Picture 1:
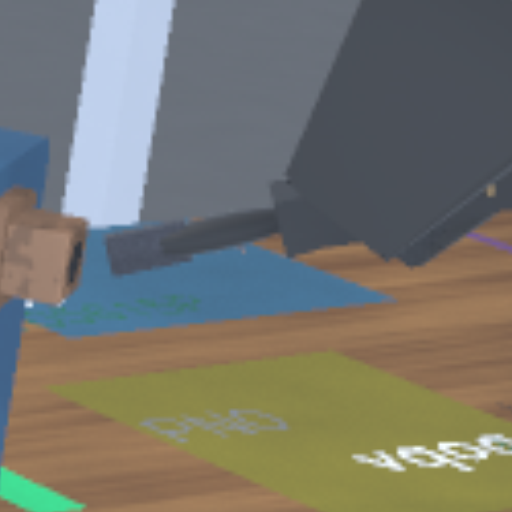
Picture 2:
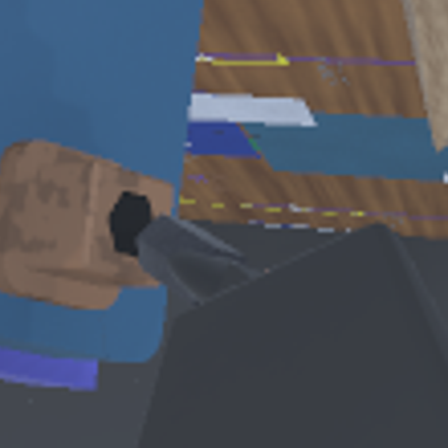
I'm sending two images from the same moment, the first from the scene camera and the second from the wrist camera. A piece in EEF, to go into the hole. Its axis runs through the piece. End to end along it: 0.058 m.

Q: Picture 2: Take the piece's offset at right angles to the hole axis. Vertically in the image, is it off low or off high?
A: Low
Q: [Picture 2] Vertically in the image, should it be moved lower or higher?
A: Higher
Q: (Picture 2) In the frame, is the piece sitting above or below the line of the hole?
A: Below
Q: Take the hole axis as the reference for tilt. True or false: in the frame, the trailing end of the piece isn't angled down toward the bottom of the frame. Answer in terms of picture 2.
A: False
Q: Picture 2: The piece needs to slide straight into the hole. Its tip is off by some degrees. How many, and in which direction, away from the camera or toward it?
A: 20 degrees, away from the camera.
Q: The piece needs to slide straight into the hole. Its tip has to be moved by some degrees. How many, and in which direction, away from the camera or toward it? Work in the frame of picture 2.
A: 20 degrees, toward the camera.
